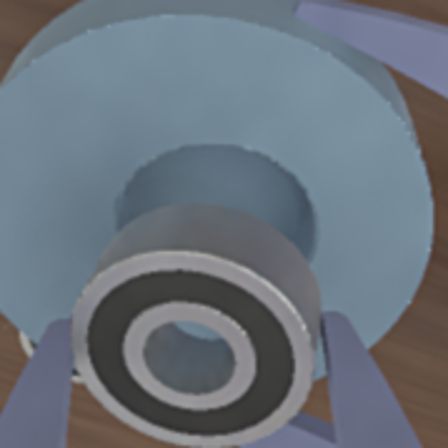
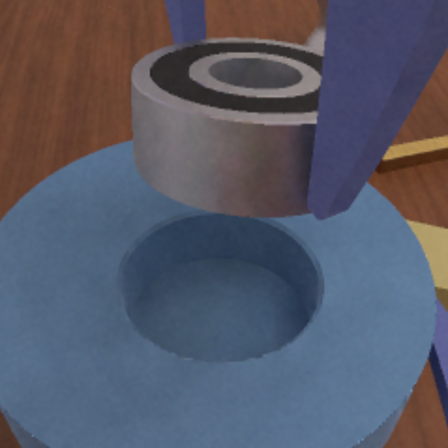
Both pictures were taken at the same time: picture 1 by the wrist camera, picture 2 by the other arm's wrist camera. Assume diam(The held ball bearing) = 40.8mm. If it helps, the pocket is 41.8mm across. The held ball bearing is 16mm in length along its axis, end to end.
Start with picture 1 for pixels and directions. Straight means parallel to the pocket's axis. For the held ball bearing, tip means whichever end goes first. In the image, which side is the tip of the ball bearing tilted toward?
Right

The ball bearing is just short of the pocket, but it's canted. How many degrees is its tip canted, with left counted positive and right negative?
-7°

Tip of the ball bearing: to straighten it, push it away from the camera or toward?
Toward

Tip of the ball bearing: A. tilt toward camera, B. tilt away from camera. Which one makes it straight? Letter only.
A

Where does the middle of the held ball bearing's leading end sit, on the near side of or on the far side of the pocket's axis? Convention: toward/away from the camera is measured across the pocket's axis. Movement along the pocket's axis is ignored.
Near side

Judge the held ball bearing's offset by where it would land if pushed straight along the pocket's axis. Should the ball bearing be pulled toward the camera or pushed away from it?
pushed
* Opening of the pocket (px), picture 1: x=215, y=232
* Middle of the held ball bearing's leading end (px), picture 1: x=206, y=304
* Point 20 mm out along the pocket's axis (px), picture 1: x=209, y=293
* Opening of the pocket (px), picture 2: x=220, y=277
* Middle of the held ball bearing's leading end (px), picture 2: x=249, y=155
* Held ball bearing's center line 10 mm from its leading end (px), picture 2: x=253, y=103
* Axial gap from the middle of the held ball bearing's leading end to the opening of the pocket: 29.5 mm
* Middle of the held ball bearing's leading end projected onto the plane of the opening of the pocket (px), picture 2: x=243, y=268
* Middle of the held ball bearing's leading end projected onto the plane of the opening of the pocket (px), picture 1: x=215, y=210
